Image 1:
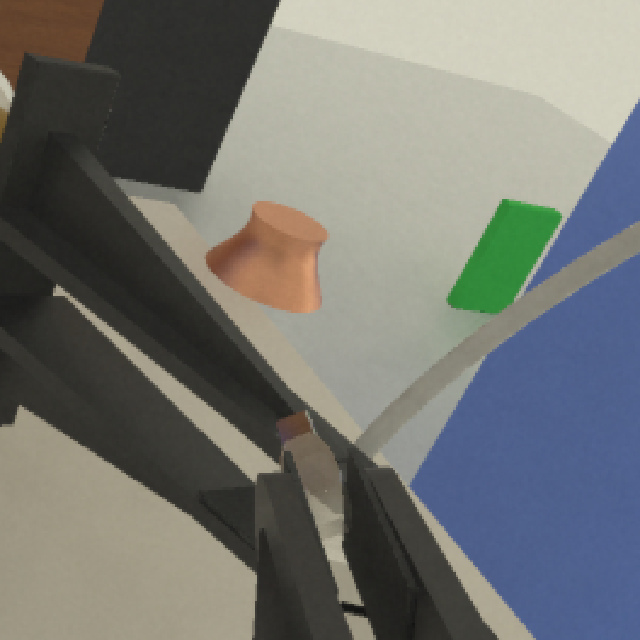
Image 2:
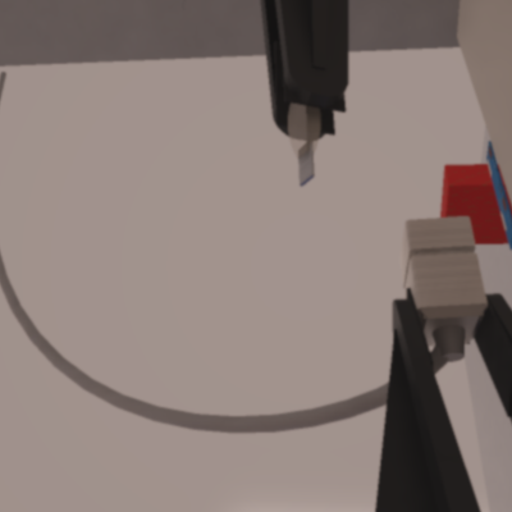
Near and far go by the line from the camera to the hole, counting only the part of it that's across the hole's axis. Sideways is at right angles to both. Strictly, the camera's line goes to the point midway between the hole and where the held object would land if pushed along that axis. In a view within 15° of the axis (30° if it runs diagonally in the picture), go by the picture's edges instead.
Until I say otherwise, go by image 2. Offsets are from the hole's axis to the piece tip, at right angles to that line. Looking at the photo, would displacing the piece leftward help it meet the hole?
No

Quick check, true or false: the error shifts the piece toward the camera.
True
